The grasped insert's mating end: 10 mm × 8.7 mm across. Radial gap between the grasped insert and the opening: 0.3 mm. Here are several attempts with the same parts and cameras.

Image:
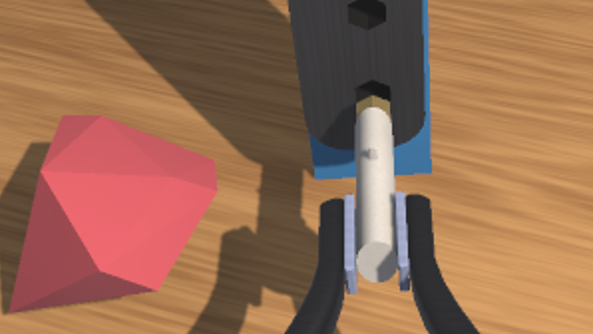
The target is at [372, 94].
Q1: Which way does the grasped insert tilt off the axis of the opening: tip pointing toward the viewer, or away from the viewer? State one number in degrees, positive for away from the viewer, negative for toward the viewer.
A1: 0
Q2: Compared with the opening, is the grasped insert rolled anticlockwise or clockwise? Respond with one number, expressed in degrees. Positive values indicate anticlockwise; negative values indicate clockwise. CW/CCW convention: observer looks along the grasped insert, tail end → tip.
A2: 0
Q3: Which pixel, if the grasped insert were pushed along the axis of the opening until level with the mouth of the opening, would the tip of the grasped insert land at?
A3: [372, 94]
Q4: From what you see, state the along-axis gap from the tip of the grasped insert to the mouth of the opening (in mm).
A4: 5 mm

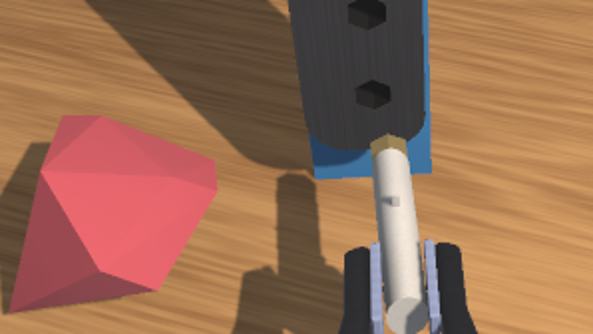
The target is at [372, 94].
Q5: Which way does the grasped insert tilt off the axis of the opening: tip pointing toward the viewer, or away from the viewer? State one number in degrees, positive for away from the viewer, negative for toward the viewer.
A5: -2
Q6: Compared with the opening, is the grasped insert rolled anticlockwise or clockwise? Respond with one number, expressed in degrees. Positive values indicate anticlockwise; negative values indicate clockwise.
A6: 0
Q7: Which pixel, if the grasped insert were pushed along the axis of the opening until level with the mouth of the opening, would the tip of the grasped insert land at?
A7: [386, 97]
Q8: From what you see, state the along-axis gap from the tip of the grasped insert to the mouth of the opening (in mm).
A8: 18 mm

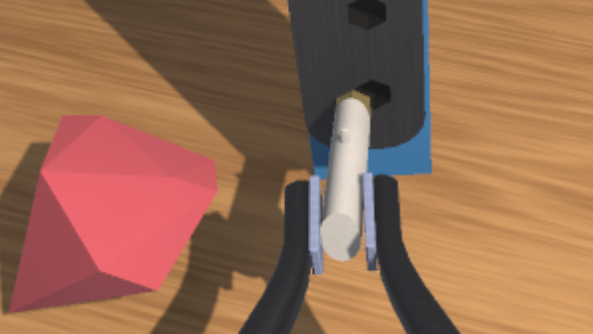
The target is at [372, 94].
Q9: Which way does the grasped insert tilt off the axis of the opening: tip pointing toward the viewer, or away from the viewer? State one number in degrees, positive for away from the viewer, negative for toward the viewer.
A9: 6
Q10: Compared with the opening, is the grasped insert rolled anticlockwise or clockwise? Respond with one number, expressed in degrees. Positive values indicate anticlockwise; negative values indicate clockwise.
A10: 0
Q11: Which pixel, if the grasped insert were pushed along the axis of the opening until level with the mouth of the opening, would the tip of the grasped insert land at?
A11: [354, 102]
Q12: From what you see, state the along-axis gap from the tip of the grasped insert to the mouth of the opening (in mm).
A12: 1 mm

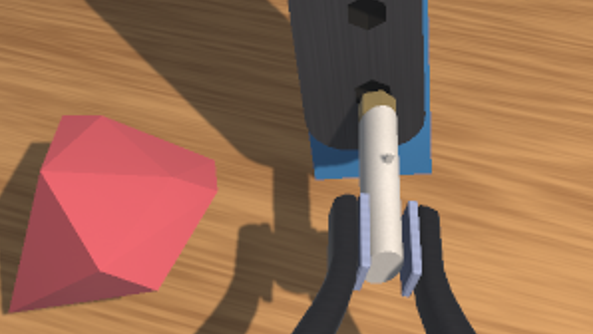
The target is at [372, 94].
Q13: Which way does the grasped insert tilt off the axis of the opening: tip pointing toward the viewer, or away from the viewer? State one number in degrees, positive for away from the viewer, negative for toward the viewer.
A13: -8
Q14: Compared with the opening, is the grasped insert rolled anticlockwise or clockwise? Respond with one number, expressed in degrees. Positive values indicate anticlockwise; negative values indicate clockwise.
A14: -18
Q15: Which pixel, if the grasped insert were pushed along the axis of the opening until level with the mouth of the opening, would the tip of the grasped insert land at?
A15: [376, 97]
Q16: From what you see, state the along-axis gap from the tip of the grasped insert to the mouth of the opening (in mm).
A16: 2 mm

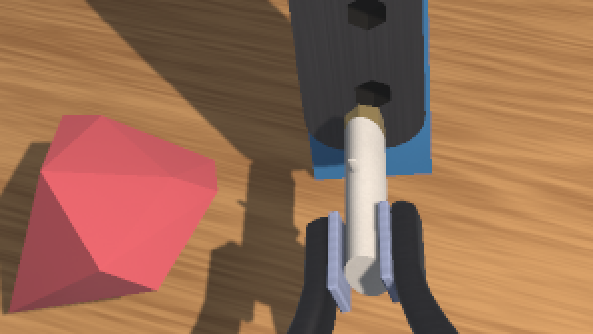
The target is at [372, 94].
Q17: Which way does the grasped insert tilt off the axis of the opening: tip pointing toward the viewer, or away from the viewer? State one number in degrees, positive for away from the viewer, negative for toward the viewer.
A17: 0
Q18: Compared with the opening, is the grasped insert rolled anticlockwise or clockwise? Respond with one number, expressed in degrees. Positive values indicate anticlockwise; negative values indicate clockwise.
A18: 13
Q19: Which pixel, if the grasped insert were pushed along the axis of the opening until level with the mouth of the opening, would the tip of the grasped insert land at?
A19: [364, 90]
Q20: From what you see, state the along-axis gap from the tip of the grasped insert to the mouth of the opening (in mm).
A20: 10 mm

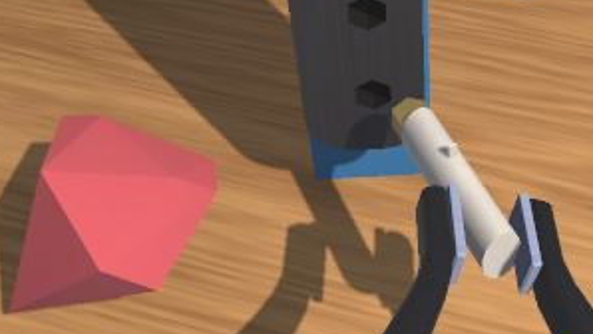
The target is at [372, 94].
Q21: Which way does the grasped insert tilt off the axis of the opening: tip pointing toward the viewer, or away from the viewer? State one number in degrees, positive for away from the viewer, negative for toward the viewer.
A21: 0
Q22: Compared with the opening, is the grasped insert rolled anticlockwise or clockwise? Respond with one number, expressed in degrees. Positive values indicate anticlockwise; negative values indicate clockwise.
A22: -2
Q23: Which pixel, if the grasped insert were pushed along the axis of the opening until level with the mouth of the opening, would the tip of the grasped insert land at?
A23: [404, 75]
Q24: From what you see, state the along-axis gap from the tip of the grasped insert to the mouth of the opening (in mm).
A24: 13 mm

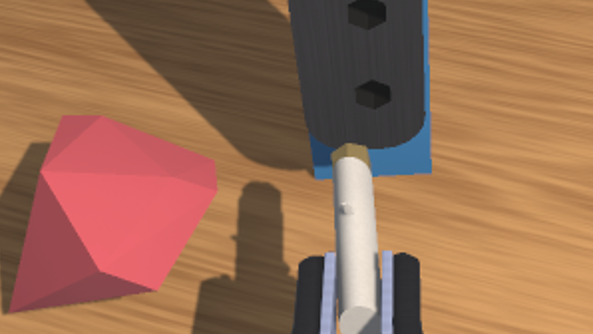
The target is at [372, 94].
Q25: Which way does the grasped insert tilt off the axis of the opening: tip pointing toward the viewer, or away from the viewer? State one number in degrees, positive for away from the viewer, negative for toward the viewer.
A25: 0
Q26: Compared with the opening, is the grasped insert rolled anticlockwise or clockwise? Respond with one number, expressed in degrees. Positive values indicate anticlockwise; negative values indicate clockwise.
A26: 8
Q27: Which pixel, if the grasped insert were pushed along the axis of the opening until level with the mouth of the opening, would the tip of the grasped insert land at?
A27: [350, 96]
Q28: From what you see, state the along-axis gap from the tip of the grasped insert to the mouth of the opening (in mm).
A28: 21 mm

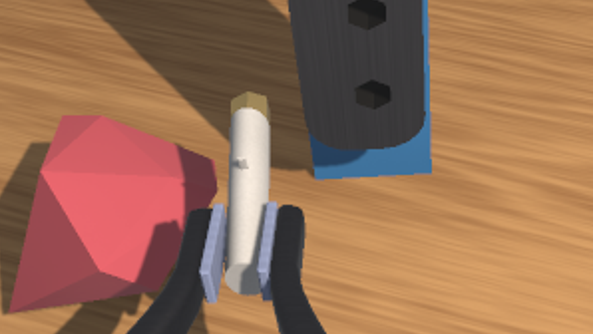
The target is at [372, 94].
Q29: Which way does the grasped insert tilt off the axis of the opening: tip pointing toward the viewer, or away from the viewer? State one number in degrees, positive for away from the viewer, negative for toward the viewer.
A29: -8
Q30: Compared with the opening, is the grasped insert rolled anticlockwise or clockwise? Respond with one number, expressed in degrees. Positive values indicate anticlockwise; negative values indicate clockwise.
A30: 0
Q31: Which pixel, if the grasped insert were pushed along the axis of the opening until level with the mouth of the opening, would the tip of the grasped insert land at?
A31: [253, 80]
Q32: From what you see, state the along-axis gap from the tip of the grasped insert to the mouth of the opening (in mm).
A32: 9 mm
